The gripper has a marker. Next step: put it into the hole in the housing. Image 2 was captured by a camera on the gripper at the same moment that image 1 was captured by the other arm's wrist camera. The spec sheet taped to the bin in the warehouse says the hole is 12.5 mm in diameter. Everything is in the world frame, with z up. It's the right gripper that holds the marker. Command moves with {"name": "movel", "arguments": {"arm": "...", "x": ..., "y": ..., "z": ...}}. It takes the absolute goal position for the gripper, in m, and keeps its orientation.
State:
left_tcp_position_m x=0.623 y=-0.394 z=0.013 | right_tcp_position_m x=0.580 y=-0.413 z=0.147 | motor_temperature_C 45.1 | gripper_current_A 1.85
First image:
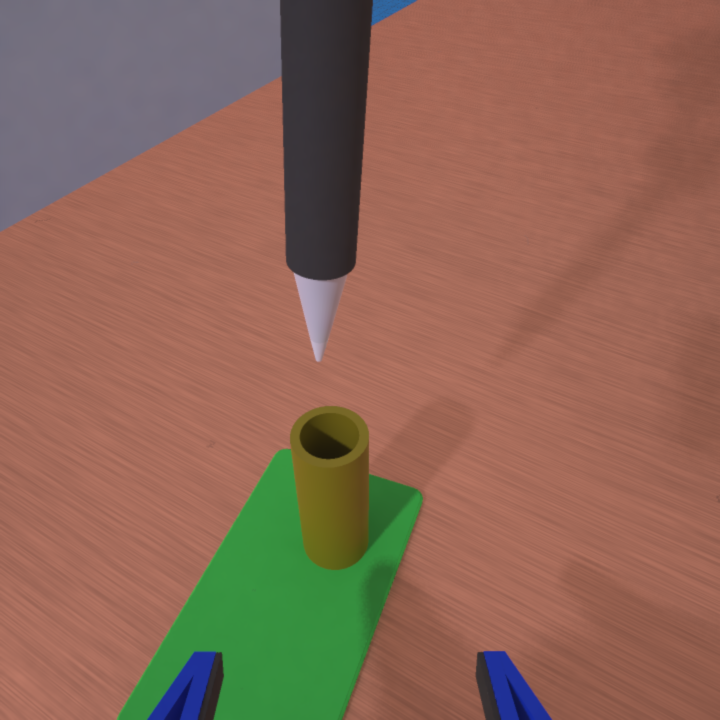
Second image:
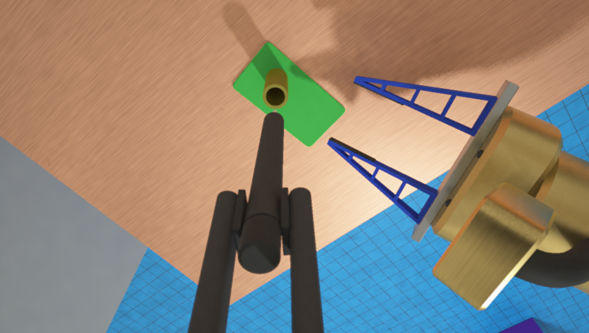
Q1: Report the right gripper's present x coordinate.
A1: 0.580 m
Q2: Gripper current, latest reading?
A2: 1.85 A
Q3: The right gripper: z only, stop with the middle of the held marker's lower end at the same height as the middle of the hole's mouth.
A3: {"name": "movel", "arguments": {"arm": "right", "x": 0.580, "y": -0.413, "z": 0.124}}
